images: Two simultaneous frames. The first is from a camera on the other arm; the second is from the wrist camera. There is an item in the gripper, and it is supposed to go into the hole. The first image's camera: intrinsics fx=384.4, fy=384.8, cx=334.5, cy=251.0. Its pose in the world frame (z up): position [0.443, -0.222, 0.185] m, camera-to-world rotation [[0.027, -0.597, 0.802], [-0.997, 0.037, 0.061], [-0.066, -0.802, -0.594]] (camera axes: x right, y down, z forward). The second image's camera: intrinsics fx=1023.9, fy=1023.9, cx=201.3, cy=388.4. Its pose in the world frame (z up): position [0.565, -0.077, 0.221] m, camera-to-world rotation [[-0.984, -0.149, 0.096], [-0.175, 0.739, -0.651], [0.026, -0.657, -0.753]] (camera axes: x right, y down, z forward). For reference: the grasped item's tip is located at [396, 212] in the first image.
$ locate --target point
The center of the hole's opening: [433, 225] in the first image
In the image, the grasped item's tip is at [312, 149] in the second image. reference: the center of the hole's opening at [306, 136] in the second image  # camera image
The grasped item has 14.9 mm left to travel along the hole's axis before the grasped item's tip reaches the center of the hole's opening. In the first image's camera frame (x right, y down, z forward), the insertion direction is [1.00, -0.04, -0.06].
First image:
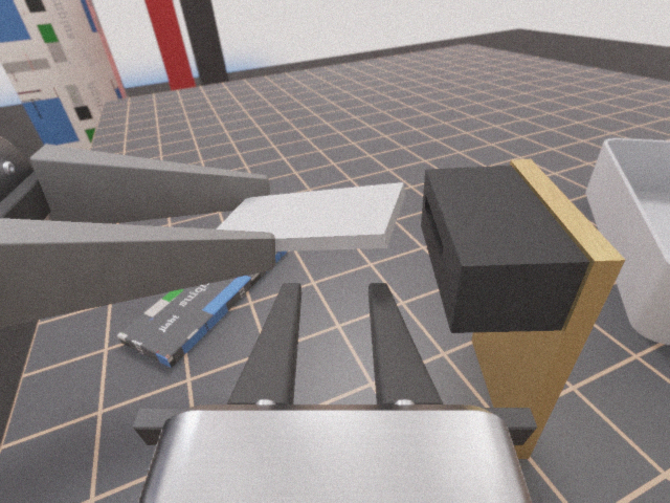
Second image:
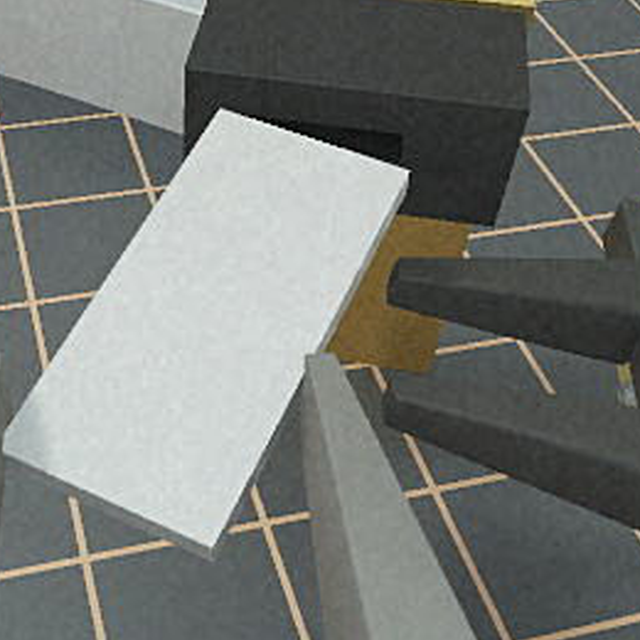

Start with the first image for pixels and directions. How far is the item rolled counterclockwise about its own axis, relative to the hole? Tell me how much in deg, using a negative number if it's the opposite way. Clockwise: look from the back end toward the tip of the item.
1

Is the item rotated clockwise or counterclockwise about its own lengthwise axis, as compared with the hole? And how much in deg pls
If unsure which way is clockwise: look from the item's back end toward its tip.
counterclockwise, 1°

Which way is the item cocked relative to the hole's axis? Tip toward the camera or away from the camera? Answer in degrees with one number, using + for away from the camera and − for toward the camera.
-20

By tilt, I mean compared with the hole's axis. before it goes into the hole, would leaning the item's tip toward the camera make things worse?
yes

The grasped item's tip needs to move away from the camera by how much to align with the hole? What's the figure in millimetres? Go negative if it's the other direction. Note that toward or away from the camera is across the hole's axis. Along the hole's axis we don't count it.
6

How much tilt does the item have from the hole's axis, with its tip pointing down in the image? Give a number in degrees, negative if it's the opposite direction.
-1
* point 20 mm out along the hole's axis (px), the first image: [382, 227]
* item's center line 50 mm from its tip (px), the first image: [283, 220]
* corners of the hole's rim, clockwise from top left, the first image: [425, 194], [443, 246], [441, 261], [424, 208]
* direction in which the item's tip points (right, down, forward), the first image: [0.91, -0.02, -0.40]
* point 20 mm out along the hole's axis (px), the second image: [295, 198]
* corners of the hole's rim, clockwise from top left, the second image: [213, 110], [405, 134], [399, 162], [212, 138]
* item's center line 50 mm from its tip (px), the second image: [189, 357]
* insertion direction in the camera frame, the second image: [0.17, -0.74, 0.65]
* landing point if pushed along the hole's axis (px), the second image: [320, 104]
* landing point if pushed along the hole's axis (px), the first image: [435, 210]

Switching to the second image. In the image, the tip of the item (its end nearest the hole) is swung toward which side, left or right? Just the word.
right

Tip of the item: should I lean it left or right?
Left.
